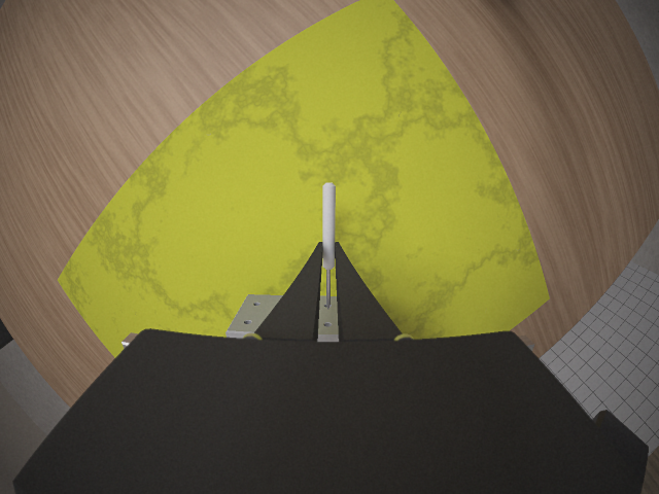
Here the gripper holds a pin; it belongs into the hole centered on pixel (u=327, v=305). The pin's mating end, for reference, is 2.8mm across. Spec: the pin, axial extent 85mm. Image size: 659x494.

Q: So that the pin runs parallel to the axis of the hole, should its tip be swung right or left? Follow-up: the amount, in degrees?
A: 0°

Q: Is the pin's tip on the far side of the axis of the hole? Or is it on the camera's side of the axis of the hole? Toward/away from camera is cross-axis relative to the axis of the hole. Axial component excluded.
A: Camera's side

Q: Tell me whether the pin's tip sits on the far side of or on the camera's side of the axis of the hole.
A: Camera's side

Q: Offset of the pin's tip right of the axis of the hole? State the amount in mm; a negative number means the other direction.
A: 0.4
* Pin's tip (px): [328, 309]
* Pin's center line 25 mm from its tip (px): [328, 276]
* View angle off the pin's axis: 61°
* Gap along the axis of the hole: 5.8 mm
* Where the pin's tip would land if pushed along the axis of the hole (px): [328, 316]
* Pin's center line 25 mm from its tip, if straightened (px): [328, 276]
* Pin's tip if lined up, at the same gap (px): [327, 298]
